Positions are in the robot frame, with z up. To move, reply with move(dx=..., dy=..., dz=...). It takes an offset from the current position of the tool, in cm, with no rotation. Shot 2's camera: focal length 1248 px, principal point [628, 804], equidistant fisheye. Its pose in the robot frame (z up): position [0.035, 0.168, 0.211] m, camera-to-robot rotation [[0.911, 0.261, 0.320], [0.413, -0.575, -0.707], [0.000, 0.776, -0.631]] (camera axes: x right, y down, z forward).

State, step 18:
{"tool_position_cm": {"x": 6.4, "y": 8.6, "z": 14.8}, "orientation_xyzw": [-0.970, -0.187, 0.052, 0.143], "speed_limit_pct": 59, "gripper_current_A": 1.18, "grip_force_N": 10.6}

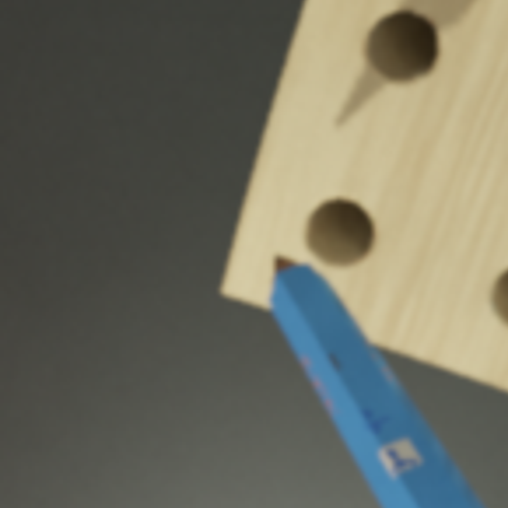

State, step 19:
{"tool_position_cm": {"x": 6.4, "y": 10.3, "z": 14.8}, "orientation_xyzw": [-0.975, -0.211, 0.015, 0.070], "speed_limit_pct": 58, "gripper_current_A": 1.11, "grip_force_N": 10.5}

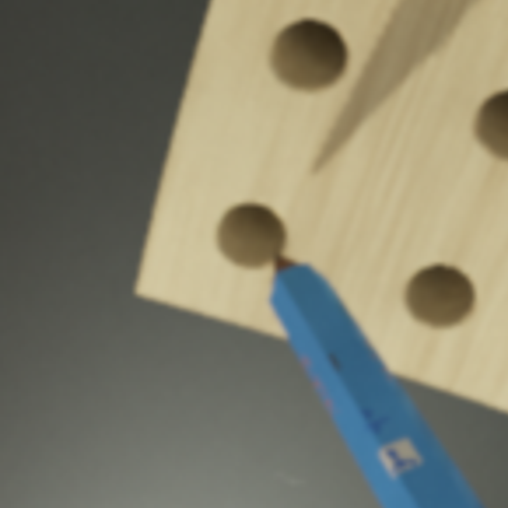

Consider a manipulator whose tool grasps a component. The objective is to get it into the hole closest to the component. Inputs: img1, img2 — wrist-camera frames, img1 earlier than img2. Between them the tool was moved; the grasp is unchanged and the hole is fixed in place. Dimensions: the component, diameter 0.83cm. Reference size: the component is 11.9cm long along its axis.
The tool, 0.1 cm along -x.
move(dx=-0.1, dy=0.0, dz=0.0)
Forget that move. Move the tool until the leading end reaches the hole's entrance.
move(dx=-0.5, dy=-0.1, dz=-0.6)
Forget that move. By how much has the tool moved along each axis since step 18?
{"x": 0.0, "y": 1.7, "z": 0.0}
